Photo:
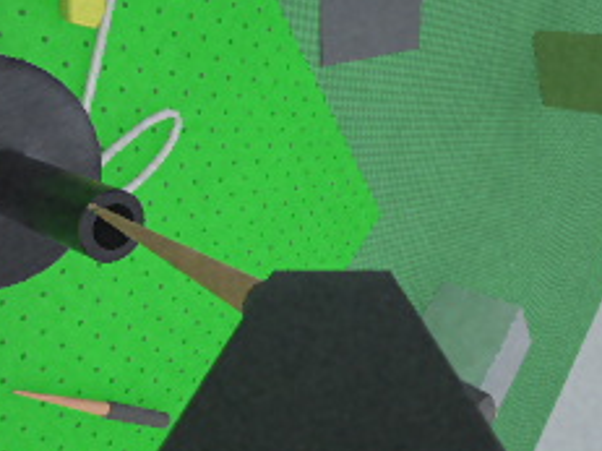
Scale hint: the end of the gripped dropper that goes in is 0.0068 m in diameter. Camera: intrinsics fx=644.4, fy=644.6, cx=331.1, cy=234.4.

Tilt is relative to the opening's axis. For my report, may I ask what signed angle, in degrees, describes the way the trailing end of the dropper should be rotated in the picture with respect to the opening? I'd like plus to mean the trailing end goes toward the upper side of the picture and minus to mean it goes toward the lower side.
+5.0°
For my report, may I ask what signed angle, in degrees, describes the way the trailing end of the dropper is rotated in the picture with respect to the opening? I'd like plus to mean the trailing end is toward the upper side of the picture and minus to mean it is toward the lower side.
-5.0°
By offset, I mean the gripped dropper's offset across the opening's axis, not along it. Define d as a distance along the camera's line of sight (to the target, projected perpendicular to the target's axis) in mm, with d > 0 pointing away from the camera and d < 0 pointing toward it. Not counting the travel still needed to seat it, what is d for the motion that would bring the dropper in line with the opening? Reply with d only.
7.7
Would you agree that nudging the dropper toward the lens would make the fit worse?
Yes
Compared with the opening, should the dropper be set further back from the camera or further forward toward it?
Further back
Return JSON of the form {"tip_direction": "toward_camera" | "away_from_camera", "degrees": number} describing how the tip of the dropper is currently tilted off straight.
{"tip_direction": "toward_camera", "degrees": 3.4}
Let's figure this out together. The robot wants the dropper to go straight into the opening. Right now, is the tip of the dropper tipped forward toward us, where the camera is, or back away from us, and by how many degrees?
Forward toward us, 3.4 degrees.
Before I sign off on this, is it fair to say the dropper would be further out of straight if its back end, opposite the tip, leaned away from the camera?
Yes
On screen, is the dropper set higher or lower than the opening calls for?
higher
